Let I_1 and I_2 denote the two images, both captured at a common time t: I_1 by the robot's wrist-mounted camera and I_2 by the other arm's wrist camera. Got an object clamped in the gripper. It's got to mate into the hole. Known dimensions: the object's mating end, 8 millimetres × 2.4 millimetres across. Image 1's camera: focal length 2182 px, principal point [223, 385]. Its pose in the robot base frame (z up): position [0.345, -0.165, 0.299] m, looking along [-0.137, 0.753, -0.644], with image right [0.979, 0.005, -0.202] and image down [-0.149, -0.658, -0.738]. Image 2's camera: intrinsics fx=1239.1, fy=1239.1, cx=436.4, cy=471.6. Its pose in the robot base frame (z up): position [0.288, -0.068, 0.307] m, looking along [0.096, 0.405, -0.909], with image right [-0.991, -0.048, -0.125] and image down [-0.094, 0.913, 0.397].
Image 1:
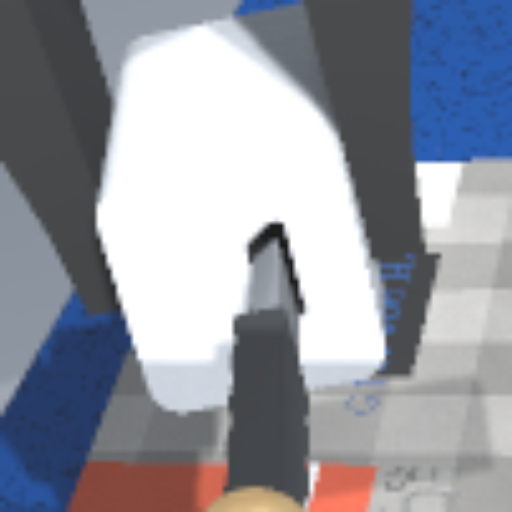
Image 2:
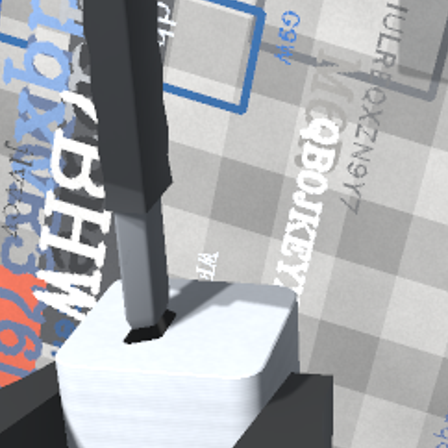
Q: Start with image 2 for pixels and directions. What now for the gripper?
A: It's lined up and straight, so guide it straight in.
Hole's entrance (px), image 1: [274, 271]
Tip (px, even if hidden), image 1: [274, 278]
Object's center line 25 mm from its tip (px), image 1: [269, 466]
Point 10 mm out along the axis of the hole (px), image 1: [272, 340]
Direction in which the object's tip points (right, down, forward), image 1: [0.03, -0.55, 0.84]
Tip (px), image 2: [151, 315]
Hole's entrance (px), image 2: [152, 324]
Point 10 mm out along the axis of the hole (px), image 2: [142, 225]
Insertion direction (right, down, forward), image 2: [-0.03, 0.85, 0.52]
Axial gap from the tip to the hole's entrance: 0.0010 m
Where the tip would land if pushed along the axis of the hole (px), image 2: [152, 324]
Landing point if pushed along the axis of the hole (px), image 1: [274, 271]
